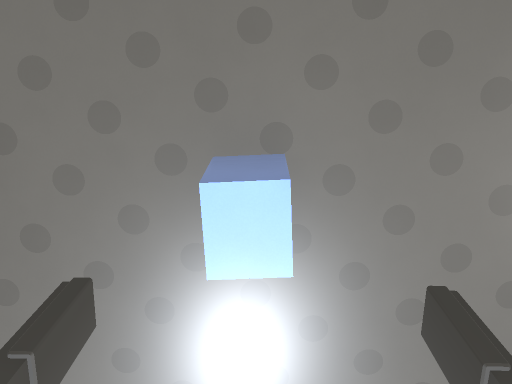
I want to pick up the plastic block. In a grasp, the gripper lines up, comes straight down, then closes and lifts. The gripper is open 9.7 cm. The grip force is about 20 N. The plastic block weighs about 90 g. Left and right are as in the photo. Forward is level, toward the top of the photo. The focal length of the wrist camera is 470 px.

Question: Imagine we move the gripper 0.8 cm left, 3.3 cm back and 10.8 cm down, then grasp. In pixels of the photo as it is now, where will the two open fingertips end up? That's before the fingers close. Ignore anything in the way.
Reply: [155, 258] and [335, 262]

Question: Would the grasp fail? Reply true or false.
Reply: true
